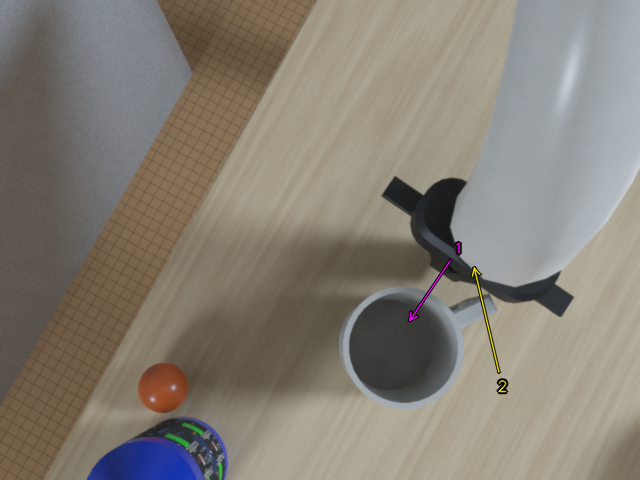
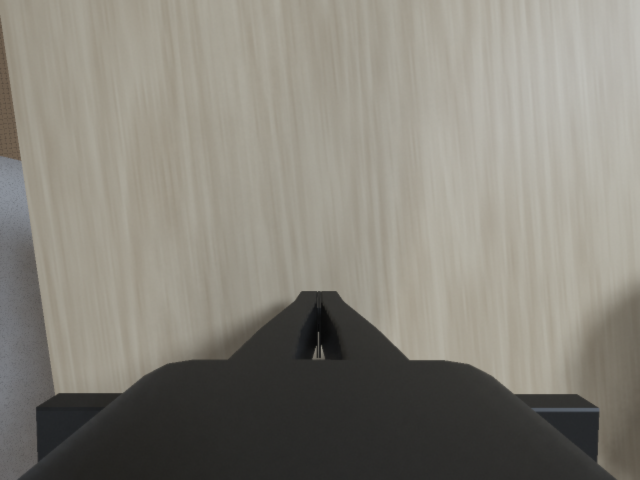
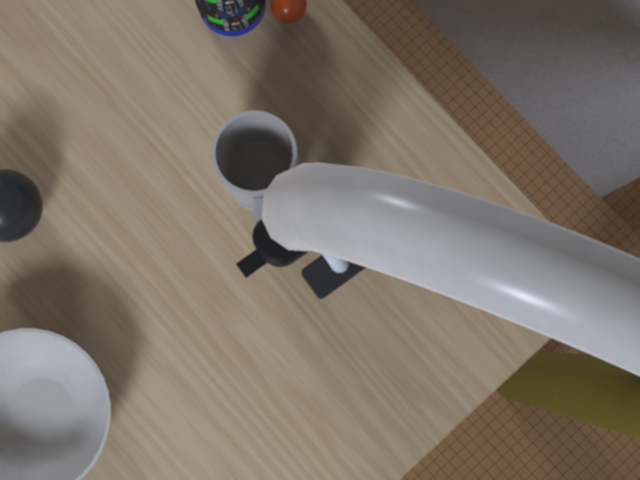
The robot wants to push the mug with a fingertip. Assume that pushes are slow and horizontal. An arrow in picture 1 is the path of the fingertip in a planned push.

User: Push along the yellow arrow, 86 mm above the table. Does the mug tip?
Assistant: No
